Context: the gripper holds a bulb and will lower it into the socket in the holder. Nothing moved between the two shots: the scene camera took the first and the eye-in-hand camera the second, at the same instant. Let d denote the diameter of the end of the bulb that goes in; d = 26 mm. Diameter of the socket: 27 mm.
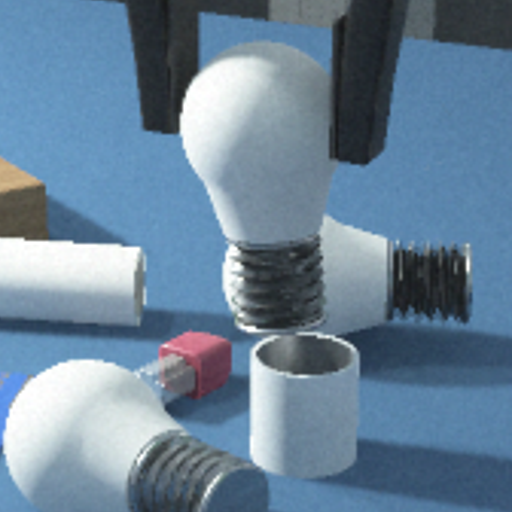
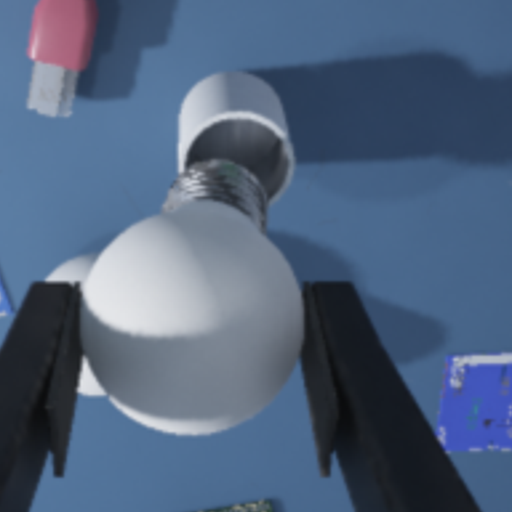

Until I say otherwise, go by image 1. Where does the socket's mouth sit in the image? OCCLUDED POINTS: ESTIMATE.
(305, 354)
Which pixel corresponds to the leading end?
(281, 322)
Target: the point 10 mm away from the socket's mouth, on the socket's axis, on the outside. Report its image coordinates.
(305, 321)
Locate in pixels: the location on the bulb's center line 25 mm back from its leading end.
(273, 233)
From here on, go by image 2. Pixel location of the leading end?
(217, 204)
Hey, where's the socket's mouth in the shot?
(236, 166)
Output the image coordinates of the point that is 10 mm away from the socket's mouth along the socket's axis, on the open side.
(238, 183)
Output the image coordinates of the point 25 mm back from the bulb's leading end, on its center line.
(207, 251)
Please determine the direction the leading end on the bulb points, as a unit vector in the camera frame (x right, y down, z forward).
[0.12, -0.46, 0.88]
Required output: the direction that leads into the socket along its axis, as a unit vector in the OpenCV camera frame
[0.00, -0.51, 0.86]
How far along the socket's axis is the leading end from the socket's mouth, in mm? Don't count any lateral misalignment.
10.8 mm
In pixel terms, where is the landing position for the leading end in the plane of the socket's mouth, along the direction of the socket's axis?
(216, 185)
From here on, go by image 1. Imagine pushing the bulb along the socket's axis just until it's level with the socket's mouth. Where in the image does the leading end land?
(280, 359)
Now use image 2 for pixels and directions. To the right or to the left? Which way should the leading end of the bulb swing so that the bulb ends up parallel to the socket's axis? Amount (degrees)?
Left, 7°
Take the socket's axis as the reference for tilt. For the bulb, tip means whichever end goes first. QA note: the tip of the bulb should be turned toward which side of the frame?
Left
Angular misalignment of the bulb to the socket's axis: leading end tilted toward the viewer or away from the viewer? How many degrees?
Away, 4°
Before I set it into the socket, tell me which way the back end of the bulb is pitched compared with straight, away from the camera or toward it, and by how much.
Toward the camera by 4°
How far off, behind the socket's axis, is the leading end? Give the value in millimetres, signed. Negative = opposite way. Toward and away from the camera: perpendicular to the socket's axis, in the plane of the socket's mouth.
5.1
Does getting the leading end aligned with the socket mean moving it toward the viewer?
Yes
